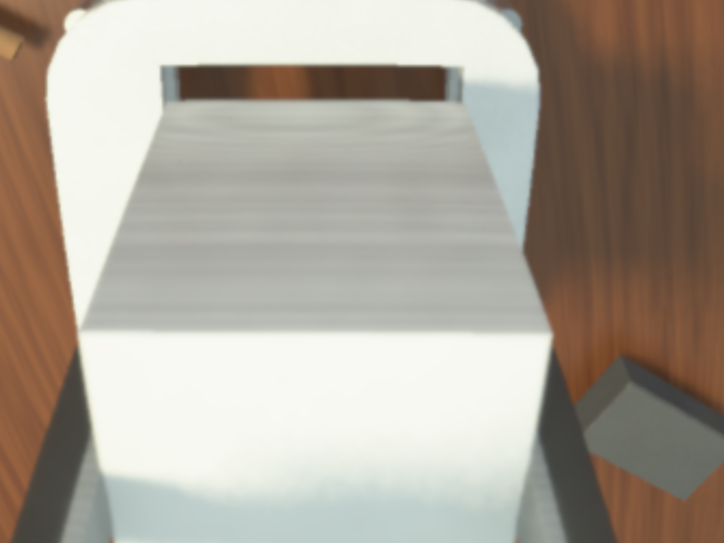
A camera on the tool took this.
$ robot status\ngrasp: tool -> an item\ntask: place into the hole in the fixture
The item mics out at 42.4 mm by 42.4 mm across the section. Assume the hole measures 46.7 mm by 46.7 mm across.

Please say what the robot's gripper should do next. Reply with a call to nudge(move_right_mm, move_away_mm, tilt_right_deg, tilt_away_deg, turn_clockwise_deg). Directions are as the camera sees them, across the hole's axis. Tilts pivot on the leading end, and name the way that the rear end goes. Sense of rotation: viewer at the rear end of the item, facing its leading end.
nudge(-0.6, 0.5, 0, 0, 0)
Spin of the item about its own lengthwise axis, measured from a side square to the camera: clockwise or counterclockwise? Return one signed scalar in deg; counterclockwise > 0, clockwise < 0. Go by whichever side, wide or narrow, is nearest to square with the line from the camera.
0
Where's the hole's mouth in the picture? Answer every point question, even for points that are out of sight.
(311, 200)
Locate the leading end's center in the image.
(315, 231)
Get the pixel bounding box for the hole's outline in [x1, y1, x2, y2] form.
[159, 65, 464, 321]
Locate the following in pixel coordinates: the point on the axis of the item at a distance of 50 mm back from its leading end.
(314, 443)
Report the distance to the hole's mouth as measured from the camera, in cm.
16.0 cm
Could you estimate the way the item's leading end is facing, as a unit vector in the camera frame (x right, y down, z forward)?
[0.01, -0.56, 0.83]
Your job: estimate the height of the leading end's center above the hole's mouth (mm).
11.8 mm
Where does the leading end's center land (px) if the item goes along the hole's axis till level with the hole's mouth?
(315, 197)
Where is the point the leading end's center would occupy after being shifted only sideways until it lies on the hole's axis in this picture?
(311, 234)
